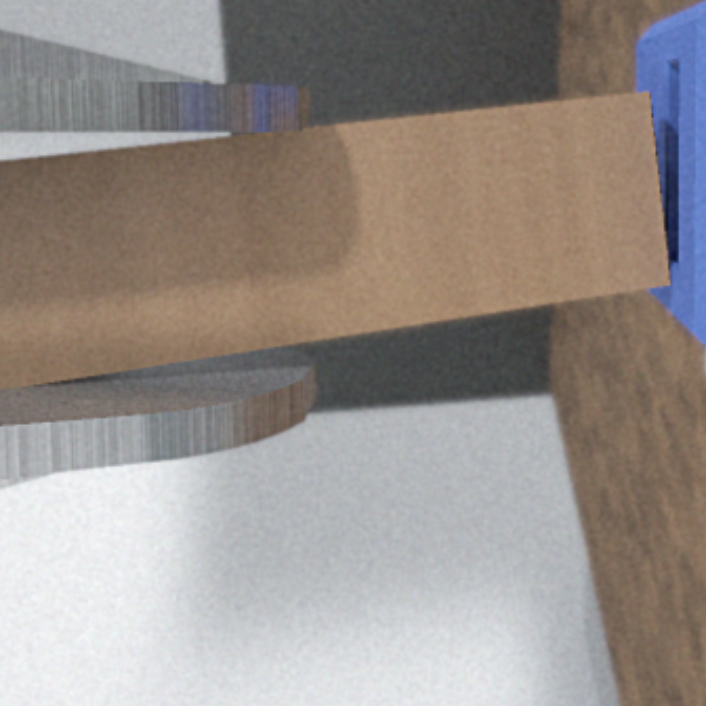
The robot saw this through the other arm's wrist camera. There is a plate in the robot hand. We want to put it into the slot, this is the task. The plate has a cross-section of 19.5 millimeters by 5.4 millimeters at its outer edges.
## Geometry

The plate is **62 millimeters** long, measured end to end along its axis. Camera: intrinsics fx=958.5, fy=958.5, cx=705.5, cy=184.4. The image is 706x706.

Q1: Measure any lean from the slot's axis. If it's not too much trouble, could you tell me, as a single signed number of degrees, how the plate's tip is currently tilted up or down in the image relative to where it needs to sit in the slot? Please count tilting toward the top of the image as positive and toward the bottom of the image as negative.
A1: +7°

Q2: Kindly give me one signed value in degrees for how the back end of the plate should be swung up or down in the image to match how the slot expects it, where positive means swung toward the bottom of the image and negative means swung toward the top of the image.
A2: -7°

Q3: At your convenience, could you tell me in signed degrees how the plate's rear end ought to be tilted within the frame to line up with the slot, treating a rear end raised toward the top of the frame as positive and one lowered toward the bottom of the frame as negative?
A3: +7°

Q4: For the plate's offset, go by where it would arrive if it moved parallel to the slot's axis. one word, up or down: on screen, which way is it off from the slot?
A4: down

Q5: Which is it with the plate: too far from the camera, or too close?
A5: Too far from the camera, 1.6 mm.

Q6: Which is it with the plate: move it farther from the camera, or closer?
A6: Move it closer to the camera, 1.6 mm.

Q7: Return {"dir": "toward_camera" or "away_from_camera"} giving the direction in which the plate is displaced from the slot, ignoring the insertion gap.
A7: {"dir": "away_from_camera"}
